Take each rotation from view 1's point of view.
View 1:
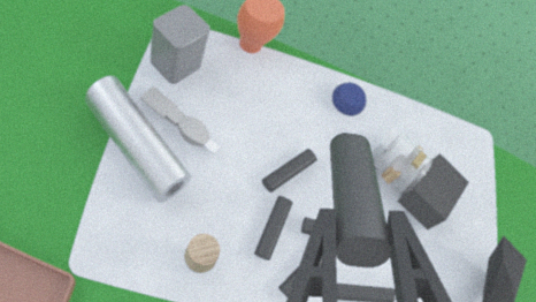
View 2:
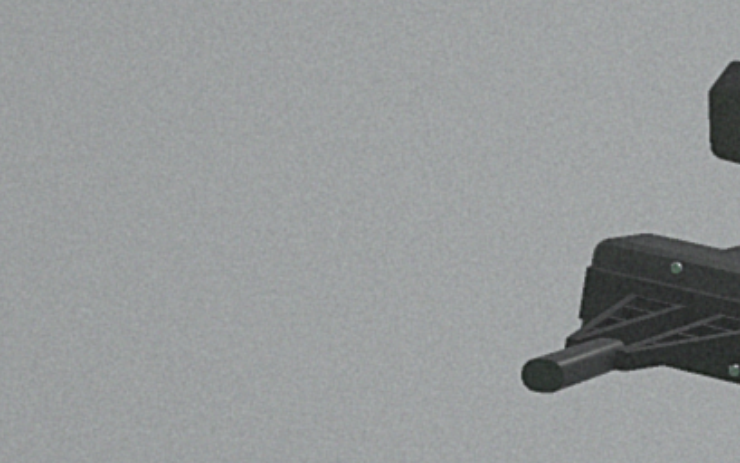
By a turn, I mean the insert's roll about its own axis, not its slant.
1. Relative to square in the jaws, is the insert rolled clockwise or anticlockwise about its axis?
clockwise
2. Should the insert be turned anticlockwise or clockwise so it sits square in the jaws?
anticlockwise
